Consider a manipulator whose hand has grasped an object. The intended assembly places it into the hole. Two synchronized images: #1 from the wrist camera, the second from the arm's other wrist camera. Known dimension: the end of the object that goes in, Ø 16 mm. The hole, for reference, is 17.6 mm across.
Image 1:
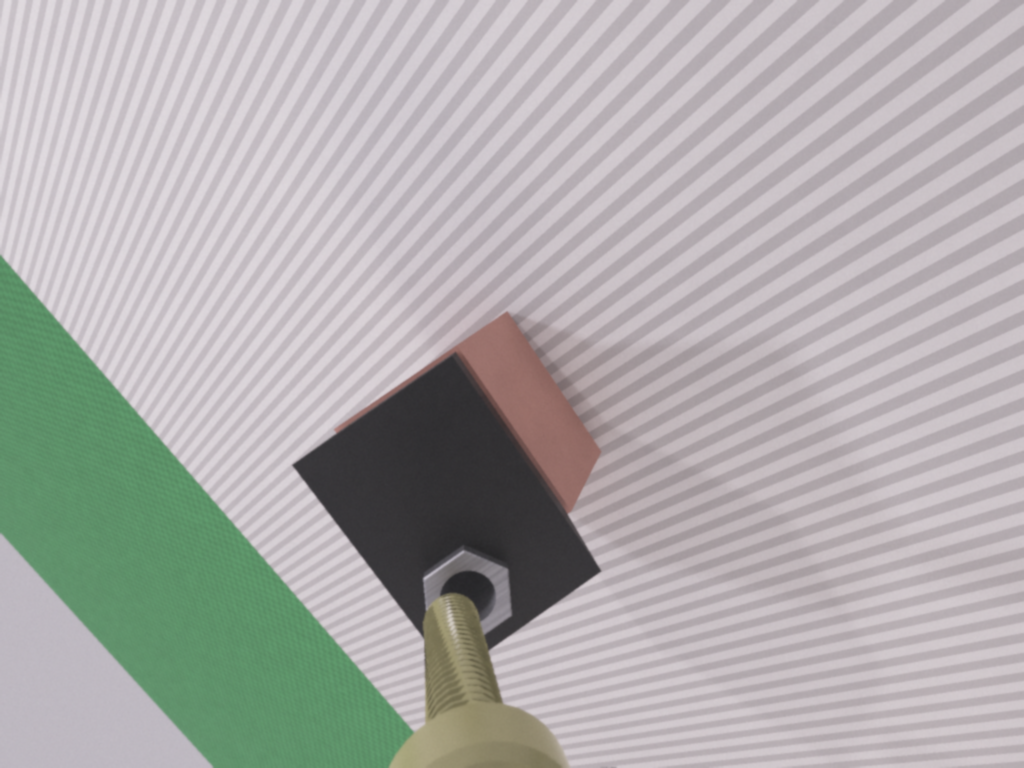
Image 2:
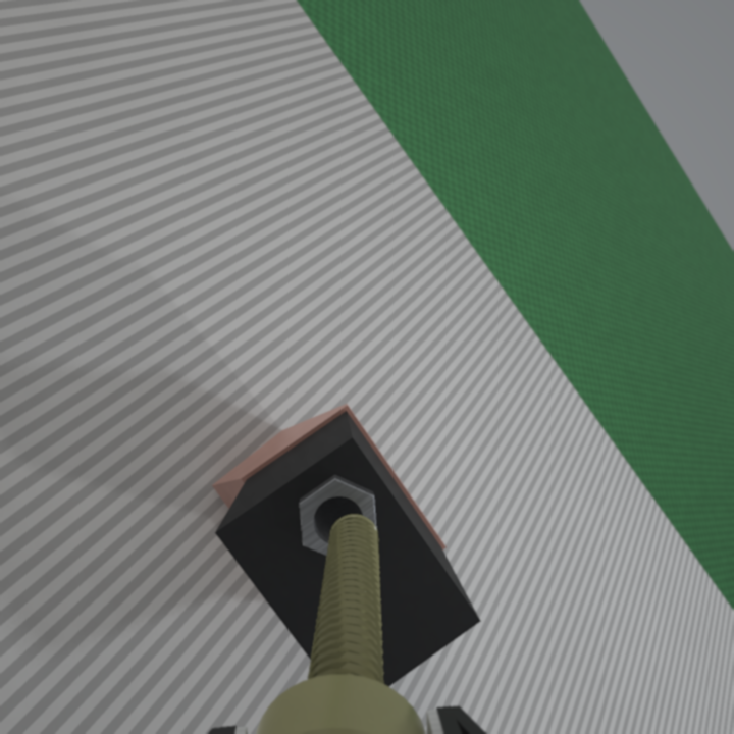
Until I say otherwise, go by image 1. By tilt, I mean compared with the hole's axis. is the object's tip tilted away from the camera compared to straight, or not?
yes

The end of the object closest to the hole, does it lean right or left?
It leans left.

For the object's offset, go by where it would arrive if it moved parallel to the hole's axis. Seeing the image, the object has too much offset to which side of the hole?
The left

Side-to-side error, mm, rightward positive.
-4.9 mm

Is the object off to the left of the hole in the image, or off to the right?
It's off to the left.
